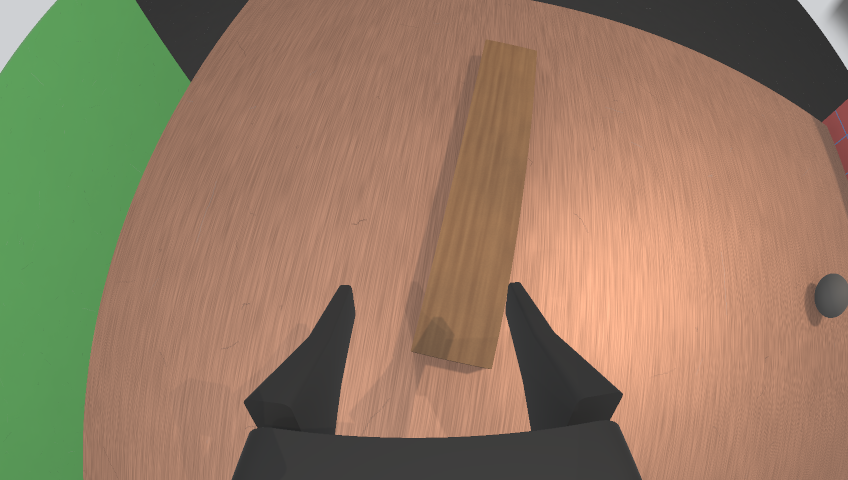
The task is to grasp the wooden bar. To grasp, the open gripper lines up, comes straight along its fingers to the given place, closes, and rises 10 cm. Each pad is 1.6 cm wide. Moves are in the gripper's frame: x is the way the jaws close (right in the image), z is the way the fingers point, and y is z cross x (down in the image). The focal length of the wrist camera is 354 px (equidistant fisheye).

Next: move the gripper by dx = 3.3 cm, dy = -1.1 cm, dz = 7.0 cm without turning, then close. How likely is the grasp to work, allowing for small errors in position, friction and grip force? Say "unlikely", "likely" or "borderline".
likely

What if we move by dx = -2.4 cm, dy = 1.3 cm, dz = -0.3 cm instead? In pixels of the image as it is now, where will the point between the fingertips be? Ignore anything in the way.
[372, 329]

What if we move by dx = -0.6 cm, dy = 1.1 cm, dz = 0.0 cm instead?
[415, 321]

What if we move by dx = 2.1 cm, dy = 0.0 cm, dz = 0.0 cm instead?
[482, 298]

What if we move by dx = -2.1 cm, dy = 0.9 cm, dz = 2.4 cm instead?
[384, 285]
